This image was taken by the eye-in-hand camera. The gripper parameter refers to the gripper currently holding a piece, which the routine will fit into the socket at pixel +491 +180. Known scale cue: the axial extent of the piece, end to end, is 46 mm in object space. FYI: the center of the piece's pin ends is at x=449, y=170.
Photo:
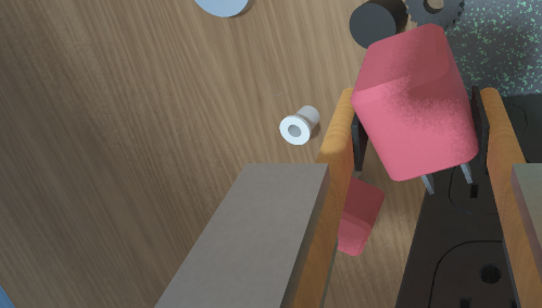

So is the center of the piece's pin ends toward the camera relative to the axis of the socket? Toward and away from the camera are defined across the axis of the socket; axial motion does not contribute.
yes

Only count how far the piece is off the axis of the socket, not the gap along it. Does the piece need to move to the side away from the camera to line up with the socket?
Yes

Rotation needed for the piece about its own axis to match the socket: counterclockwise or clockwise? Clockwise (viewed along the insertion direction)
clockwise

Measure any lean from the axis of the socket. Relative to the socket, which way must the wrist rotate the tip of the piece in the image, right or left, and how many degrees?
Left, 10 degrees

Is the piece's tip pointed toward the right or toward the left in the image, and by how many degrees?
Toward the right, 10°

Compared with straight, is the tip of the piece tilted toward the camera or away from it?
The tip is tilted 7° away from the camera.

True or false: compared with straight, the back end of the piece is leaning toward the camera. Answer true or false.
true

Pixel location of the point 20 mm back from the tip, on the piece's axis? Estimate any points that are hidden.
x=428, y=123

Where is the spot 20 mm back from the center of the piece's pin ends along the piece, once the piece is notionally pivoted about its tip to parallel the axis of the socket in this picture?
x=439, y=117

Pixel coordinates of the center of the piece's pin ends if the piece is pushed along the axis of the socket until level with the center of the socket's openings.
x=456, y=205

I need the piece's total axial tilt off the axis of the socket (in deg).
12
